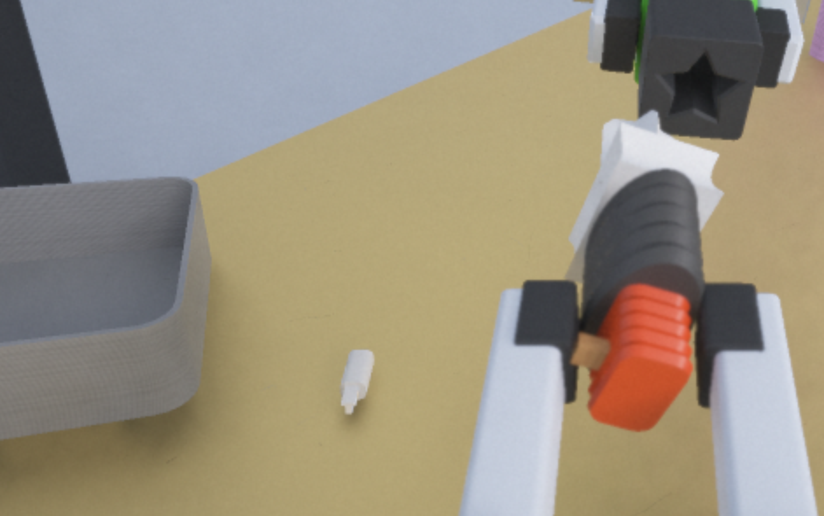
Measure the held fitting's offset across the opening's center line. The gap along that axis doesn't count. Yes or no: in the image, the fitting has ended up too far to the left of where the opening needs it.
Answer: Yes

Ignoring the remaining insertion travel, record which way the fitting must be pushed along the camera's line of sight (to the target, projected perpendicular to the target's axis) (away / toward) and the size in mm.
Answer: Away, 4.3 mm

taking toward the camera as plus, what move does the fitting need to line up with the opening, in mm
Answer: -4.3 mm

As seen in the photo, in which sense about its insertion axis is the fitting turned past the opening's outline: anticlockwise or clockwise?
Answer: clockwise

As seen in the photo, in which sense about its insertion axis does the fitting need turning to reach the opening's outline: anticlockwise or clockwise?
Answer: anticlockwise
